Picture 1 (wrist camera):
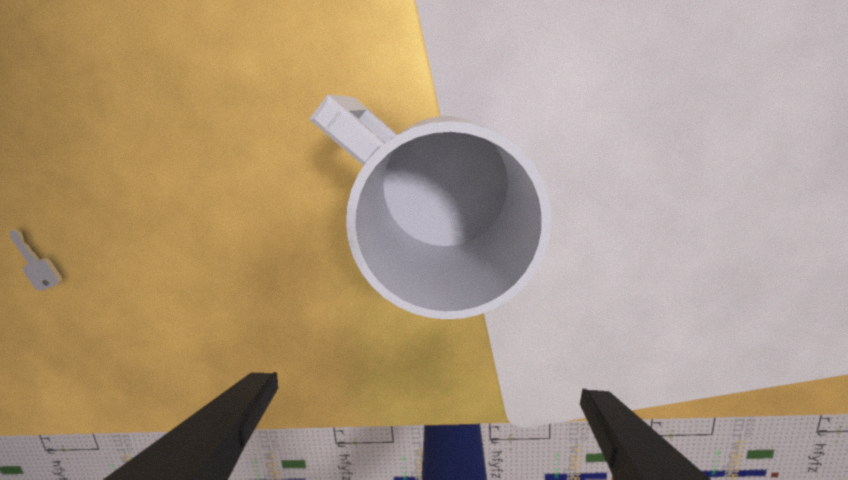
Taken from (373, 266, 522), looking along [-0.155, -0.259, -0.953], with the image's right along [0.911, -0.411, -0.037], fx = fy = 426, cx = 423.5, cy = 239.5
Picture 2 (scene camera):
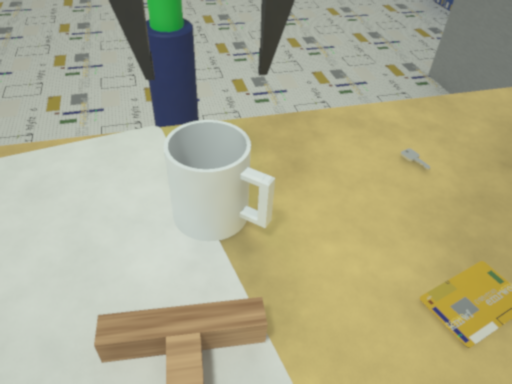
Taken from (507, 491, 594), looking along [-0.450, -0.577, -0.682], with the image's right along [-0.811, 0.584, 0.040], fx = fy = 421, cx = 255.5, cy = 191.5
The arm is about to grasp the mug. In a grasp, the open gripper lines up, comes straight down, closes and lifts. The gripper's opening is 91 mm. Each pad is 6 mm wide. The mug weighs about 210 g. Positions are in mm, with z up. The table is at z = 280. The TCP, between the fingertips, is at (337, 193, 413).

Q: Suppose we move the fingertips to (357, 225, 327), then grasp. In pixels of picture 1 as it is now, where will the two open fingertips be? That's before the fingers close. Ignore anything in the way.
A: (349, 199) and (544, 207)

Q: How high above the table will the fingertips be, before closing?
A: 47 mm

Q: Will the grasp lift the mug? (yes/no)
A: yes
